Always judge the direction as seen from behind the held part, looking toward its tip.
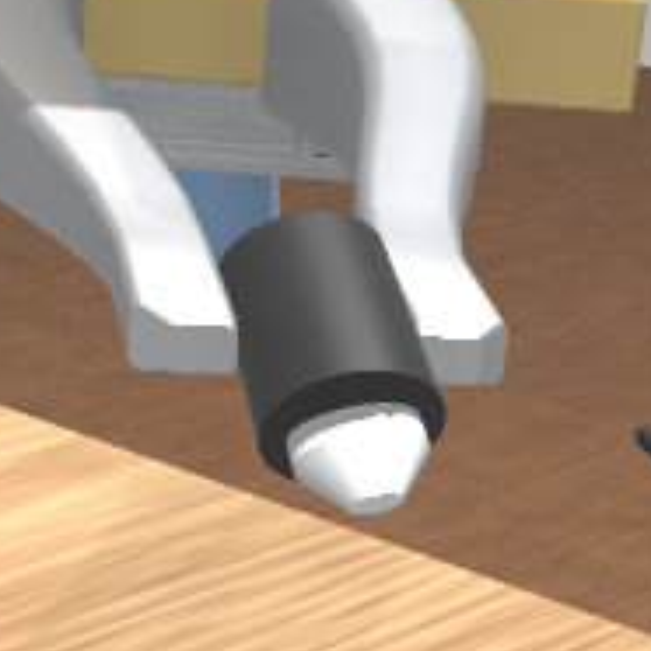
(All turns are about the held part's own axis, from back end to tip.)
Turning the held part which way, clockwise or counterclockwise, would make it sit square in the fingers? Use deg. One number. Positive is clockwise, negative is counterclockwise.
-16
